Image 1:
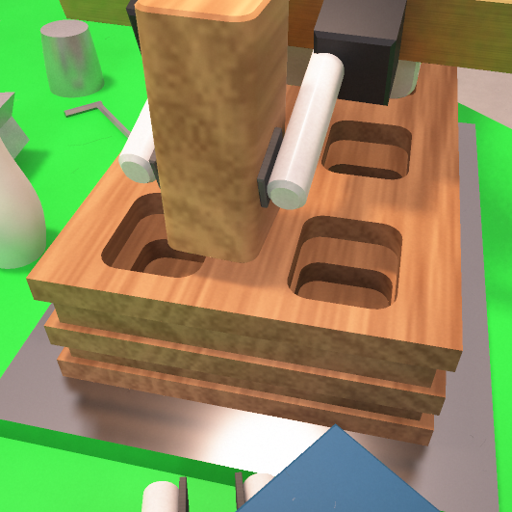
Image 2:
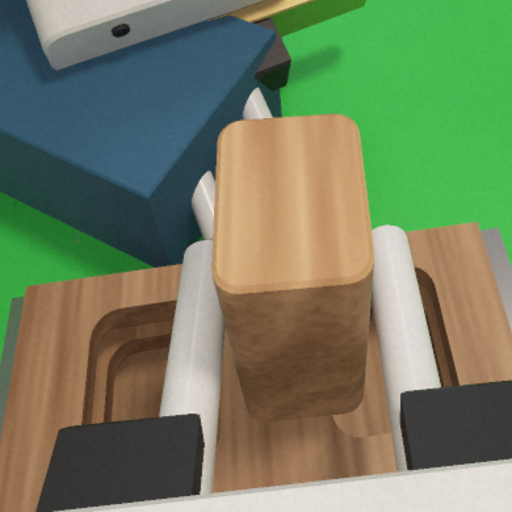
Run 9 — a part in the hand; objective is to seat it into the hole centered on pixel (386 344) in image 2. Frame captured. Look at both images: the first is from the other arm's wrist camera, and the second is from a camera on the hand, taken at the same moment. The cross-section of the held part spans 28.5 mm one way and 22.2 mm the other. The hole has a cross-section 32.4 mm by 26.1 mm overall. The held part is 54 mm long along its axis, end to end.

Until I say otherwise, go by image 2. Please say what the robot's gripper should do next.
Turn the part 4 degrees anticlockwise, as seen from its tail end. Move the part 17.0 mm to the right and 2.2 mm further from the camera. Then slide it straight in.
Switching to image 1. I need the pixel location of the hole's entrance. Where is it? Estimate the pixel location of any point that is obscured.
(166, 231)
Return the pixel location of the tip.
(227, 222)
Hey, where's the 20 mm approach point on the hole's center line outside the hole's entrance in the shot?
(156, 165)
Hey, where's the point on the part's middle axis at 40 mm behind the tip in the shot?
(219, 62)
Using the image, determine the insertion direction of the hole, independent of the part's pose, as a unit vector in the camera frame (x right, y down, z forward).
[0.00, 0.72, 0.70]
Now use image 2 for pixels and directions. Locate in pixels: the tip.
(302, 340)
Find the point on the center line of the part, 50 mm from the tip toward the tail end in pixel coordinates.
(292, 207)
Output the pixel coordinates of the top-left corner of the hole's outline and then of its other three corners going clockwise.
(314, 279), (429, 262), (467, 418), (335, 442)
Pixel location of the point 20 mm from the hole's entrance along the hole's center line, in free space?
(391, 303)
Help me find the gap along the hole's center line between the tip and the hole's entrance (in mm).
6.8 mm
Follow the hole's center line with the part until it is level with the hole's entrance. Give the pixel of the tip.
(303, 353)
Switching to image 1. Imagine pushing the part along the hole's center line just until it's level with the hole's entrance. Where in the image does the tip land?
(228, 243)
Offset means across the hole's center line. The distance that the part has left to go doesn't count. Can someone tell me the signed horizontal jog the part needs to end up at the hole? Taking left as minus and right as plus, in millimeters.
-15.7 mm
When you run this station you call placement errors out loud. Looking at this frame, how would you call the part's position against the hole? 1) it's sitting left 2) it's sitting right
2
